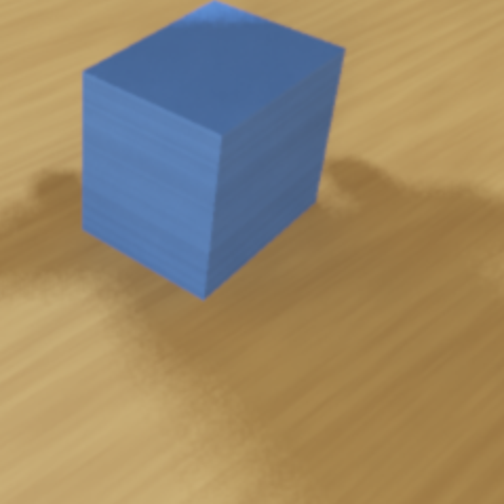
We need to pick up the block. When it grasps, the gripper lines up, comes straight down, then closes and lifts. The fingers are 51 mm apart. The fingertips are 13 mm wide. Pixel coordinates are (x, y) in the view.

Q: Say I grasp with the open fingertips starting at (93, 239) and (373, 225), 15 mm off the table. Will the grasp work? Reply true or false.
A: false
